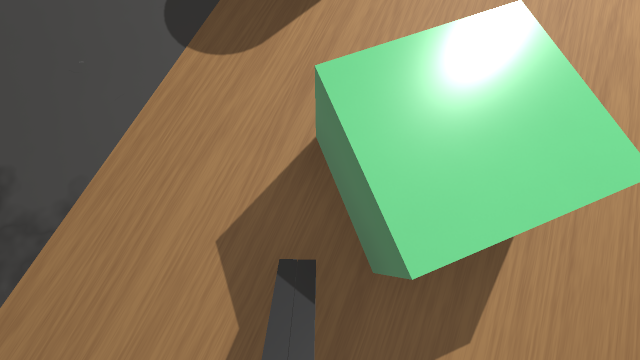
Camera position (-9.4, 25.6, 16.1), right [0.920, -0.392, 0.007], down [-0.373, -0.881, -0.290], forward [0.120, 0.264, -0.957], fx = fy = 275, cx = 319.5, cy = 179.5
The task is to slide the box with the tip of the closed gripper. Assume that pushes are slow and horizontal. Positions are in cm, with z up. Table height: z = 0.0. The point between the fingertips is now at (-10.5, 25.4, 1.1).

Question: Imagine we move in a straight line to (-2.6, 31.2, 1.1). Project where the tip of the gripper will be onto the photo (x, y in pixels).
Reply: (385, 128)

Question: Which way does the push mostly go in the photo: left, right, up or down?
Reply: up

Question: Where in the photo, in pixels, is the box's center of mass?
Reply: (439, 150)

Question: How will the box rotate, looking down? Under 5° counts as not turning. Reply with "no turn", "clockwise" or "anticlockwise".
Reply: clockwise
